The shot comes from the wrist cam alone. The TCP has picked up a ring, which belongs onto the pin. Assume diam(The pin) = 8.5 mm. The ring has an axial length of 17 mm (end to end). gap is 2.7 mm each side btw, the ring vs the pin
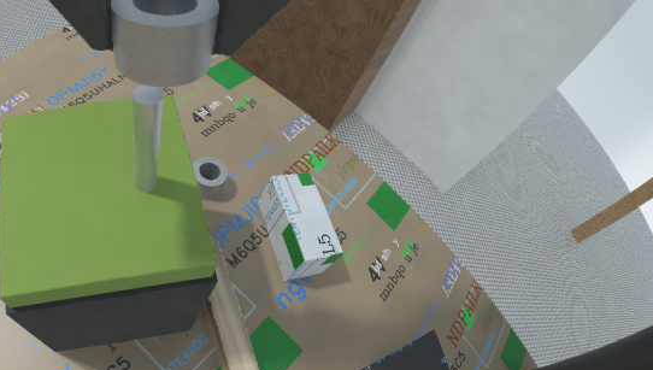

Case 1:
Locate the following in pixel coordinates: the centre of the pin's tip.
(148, 94)
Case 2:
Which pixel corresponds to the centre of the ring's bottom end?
(162, 59)
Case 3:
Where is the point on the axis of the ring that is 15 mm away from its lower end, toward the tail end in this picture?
(164, 7)
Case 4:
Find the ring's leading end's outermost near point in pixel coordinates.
(161, 88)
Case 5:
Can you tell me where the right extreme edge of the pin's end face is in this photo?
(163, 95)
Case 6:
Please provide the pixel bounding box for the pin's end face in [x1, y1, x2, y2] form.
[132, 84, 163, 104]
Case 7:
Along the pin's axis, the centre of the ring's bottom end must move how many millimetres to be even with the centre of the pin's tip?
14.1 mm
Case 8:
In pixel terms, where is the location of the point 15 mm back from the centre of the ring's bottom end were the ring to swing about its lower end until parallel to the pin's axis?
(166, 8)
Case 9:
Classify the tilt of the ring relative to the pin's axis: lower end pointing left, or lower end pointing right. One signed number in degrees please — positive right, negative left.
1.3
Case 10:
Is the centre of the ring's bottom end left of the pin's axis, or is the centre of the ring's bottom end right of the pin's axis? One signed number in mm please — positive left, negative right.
-3.2
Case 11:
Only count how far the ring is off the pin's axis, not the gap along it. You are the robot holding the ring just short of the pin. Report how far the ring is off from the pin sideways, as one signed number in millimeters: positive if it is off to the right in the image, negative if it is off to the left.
+3.2 mm
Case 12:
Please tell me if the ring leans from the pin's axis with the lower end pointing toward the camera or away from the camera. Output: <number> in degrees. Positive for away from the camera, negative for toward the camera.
-1.5
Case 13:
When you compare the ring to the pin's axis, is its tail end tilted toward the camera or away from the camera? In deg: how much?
Away, 1.5°
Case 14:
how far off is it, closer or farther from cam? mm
closer, 1.7 mm
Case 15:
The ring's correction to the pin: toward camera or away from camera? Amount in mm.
Away from camera, 1.7 mm.
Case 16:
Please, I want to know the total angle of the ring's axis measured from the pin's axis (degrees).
2.0°
